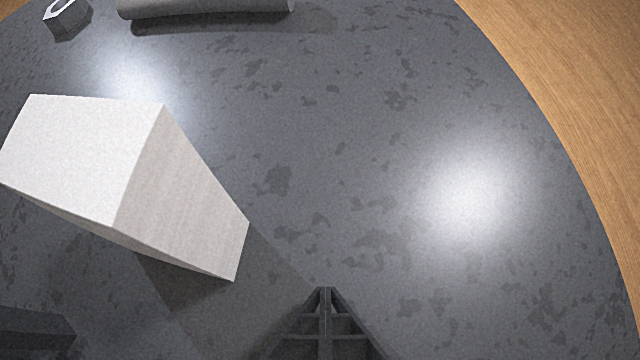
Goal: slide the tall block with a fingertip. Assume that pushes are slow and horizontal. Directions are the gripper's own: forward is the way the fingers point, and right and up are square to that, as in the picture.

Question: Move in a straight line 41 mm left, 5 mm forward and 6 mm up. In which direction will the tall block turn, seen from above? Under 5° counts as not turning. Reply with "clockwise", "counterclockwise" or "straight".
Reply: clockwise

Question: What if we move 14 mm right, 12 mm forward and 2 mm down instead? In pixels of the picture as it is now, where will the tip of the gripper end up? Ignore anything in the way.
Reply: (360, 279)

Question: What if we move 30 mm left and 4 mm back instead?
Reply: (238, 297)
